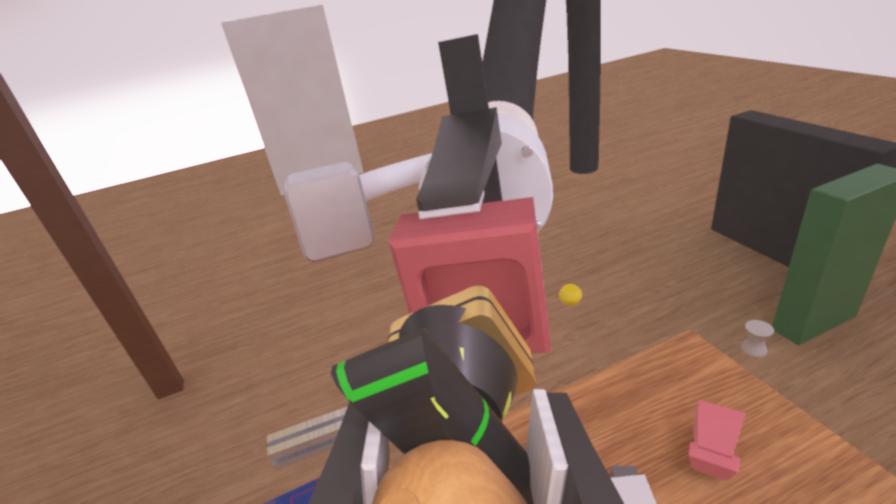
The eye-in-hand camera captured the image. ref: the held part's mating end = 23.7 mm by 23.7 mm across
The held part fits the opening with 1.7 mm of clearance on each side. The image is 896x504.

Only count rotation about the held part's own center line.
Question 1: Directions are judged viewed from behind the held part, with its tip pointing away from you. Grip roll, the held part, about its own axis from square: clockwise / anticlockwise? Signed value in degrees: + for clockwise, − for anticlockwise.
-32
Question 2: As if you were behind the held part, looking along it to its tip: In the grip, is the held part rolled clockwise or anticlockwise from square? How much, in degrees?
32° anticlockwise
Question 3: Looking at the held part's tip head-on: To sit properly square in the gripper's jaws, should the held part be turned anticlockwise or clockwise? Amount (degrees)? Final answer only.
32° anticlockwise
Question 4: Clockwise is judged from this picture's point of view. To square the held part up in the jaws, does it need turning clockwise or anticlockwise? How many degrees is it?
32° clockwise
